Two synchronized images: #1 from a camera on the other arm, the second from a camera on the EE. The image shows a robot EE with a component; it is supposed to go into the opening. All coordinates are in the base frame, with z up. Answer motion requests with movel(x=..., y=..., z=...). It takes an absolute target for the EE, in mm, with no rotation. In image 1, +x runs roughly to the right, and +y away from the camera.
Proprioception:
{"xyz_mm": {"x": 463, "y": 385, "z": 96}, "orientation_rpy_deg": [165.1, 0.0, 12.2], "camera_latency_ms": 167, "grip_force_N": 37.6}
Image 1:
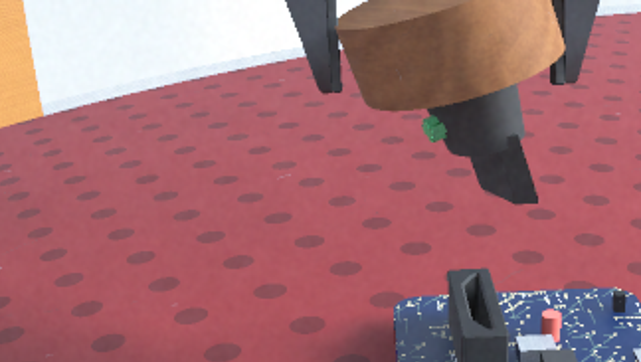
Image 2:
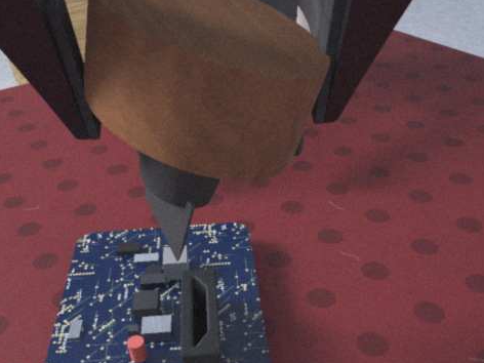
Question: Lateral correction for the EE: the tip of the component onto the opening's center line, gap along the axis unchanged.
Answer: movel(x=456, y=386, z=96)
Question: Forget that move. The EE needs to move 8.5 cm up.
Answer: movel(x=463, y=385, z=181)
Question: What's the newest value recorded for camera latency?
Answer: 167 ms
